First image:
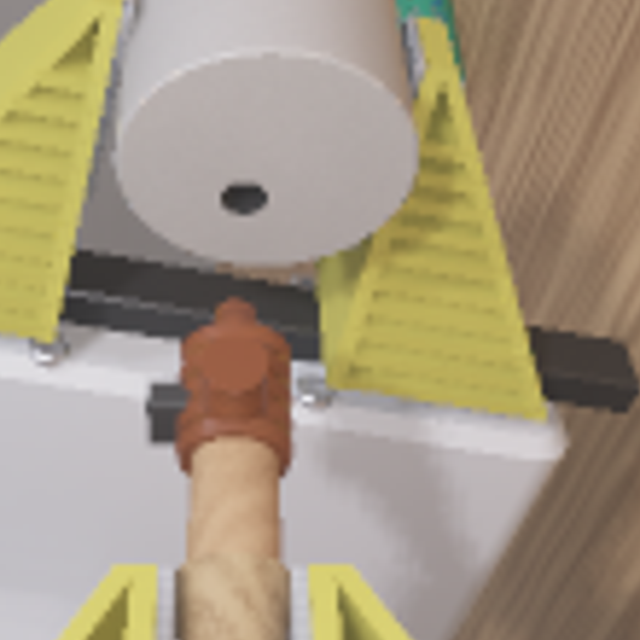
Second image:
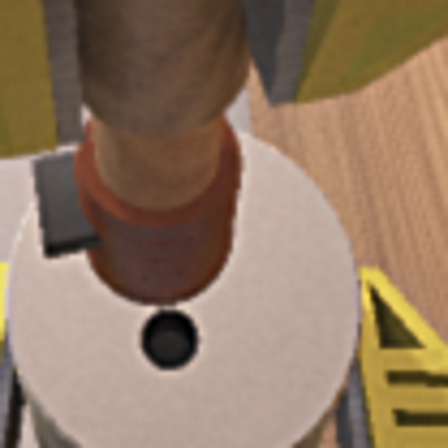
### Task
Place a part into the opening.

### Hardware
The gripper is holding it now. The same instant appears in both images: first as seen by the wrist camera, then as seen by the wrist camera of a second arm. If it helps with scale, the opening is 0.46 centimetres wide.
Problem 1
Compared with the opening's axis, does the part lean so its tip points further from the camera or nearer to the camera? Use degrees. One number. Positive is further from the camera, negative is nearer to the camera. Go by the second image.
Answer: 1
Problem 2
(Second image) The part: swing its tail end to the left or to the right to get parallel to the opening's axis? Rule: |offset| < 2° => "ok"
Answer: ok
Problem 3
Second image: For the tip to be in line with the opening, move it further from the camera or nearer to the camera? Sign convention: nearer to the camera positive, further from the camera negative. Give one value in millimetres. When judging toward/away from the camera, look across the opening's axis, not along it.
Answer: 0.2
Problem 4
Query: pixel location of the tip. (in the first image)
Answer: (235, 312)
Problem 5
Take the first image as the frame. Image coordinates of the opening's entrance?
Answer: (244, 198)
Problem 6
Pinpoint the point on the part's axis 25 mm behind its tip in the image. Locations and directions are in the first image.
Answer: (233, 562)
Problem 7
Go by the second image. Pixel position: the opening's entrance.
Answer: (169, 338)
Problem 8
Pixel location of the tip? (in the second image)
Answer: (158, 258)
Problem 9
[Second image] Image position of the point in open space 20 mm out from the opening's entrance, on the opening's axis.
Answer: (175, 234)
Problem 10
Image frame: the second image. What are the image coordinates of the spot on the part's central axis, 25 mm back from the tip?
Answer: (157, 68)
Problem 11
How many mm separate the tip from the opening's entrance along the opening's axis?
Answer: 15.5 mm
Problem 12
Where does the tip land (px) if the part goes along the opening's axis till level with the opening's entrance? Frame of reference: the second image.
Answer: (156, 335)
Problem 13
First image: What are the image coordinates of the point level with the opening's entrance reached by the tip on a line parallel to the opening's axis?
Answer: (234, 195)
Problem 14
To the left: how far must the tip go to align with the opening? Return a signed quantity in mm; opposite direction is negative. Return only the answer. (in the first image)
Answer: -1.0
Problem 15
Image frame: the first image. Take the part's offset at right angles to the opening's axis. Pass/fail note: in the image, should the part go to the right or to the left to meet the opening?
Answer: To the right
